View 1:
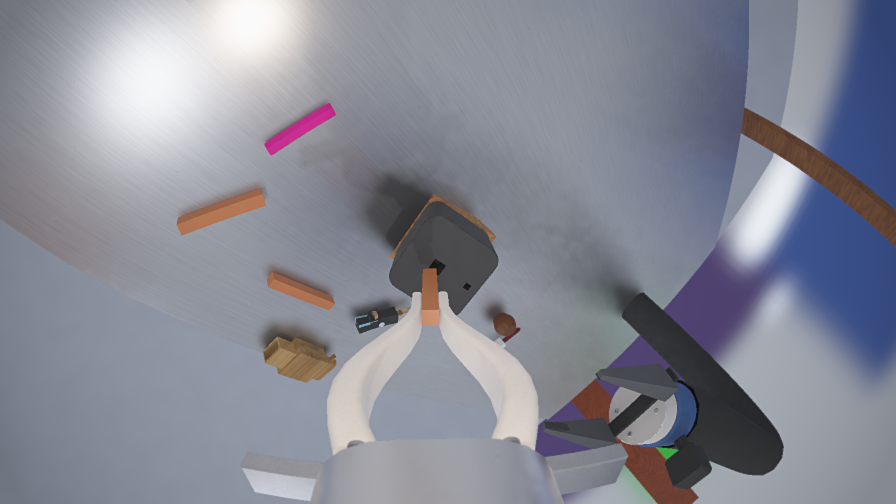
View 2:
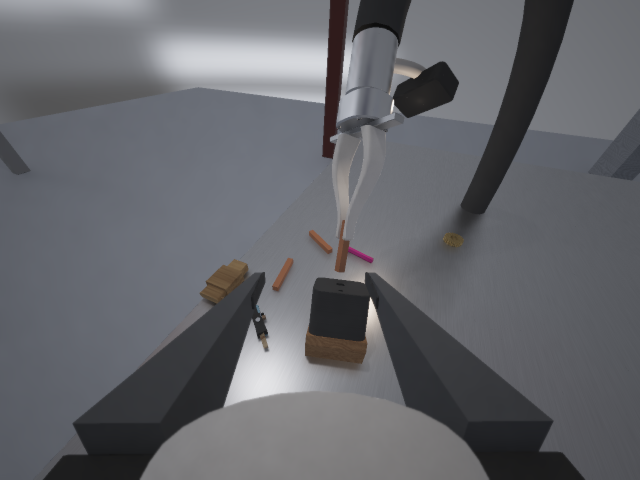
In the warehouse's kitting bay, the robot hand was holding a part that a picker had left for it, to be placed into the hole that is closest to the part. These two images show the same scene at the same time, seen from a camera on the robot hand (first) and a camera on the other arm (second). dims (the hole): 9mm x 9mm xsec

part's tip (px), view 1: (429, 274)
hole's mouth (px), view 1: (436, 267)
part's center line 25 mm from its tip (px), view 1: (429, 290)
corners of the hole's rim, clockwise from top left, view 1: (435, 258), (446, 265), (438, 275), (427, 268)
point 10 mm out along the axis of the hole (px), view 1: (436, 272)
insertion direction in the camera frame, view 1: [-0.02, -0.32, 0.95]
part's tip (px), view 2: (339, 271)
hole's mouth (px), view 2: (340, 284)
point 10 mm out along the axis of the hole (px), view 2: (341, 275)
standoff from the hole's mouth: 1.40 cm
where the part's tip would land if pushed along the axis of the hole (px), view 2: (338, 283)
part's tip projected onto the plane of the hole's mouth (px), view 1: (430, 266)

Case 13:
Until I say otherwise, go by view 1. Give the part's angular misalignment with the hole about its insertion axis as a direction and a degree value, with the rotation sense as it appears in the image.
anticlockwise 35.3 deg

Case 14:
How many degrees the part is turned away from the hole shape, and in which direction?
35.3° counterclockwise

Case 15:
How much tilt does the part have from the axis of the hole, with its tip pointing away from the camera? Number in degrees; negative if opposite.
2.1

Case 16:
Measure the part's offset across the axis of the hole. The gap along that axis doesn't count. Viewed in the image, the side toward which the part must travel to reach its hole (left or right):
Right

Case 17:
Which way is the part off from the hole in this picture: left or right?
left

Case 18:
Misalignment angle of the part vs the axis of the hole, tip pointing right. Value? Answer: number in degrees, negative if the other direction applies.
-1.4
